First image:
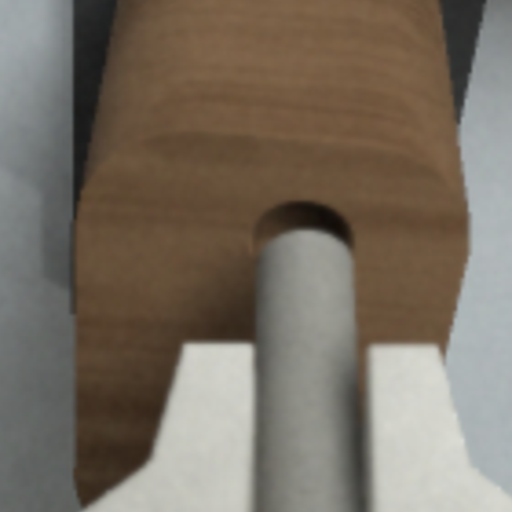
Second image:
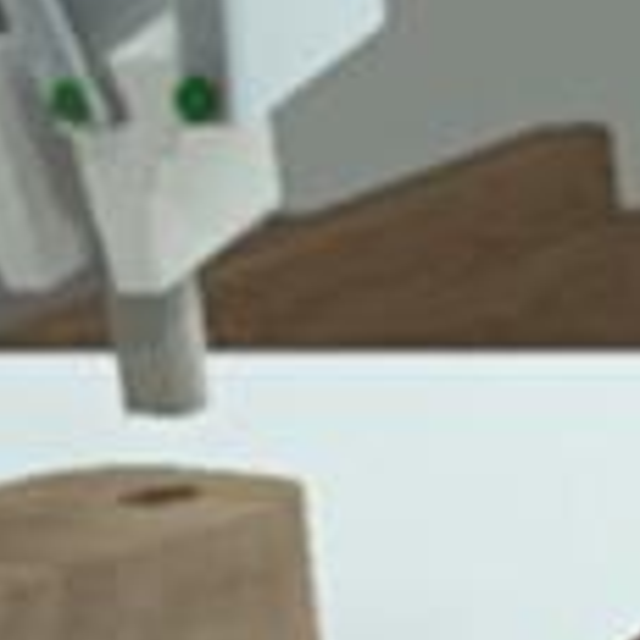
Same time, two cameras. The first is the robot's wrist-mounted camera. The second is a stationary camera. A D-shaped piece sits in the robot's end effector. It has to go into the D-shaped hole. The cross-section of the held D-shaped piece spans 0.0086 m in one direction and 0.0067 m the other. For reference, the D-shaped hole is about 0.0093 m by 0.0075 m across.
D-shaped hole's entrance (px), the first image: (301, 243)
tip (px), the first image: (304, 265)
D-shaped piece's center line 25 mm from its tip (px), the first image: (309, 490)
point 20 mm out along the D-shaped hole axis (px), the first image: (300, 392)
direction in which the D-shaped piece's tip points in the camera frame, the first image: [-0.01, -0.70, 0.71]
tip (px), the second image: (167, 410)
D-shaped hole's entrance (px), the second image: (148, 497)
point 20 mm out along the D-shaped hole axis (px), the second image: (126, 287)
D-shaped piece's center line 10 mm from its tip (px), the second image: (152, 307)
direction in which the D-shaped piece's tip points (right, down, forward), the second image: [0.14, 0.99, 0.02]
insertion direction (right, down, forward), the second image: [0.11, 0.99, -0.04]
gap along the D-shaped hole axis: 7.5 mm
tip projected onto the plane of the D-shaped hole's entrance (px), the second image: (175, 489)
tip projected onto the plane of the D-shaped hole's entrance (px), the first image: (304, 213)
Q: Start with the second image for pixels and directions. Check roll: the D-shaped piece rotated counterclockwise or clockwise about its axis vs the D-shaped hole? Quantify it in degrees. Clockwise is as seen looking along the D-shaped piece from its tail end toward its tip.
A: counterclockwise, 6°
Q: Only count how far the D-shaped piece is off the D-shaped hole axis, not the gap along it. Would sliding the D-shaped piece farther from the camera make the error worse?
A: Yes
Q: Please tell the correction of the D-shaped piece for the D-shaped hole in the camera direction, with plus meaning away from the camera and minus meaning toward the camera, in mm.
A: -2.4 mm
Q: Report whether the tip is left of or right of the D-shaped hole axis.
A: right
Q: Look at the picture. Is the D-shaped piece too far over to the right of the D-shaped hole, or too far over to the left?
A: right
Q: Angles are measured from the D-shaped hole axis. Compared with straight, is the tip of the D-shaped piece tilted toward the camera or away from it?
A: The tip is tilted 4° away from the camera.
